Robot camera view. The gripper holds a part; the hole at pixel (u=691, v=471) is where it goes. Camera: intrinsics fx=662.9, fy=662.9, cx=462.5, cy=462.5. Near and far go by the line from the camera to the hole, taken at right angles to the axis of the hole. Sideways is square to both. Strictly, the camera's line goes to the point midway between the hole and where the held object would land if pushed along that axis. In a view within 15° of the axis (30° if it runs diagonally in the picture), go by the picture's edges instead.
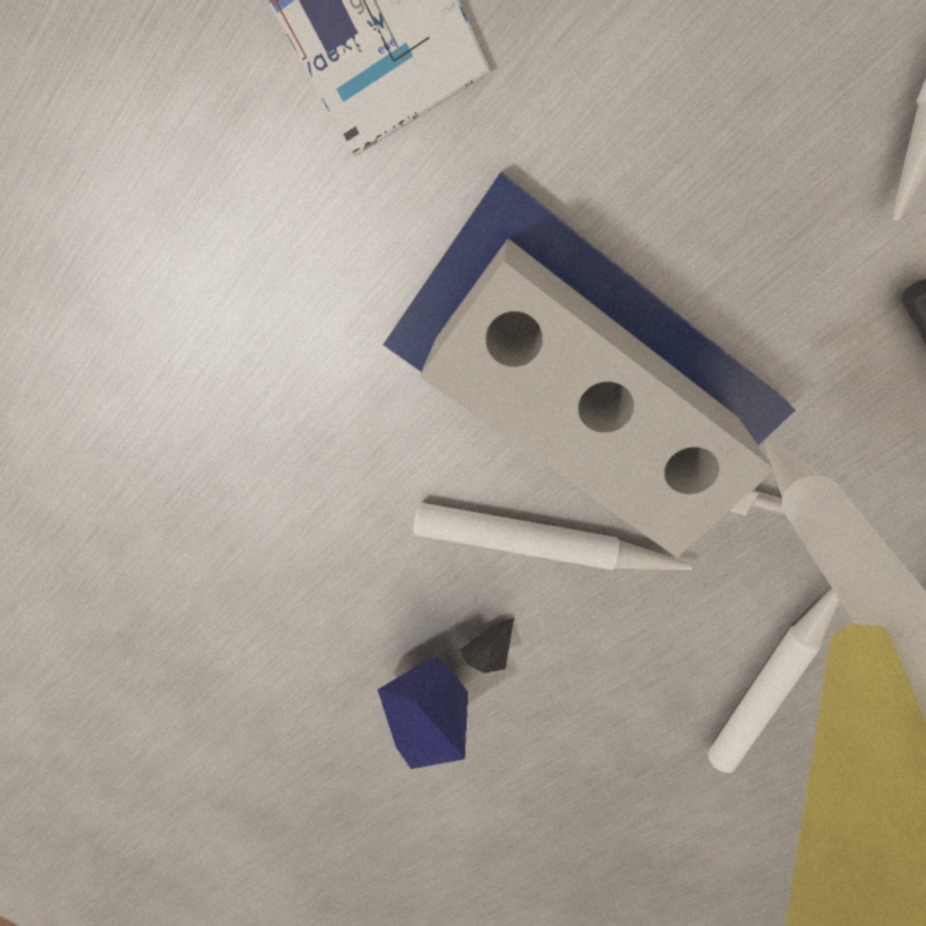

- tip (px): (769, 442)
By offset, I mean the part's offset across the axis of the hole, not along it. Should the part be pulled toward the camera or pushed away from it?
pushed
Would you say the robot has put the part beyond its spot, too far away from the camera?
No
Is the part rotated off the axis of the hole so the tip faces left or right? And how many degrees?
1 deg right
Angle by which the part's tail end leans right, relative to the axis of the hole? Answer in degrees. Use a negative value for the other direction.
-1
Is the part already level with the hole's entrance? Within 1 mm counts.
no
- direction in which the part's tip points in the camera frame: [0.09, -0.46, 0.88]
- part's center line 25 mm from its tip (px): (808, 496)
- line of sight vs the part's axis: 32 deg
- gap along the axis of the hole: 6.4 mm
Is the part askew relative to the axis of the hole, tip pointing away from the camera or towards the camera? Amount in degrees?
1 deg towards
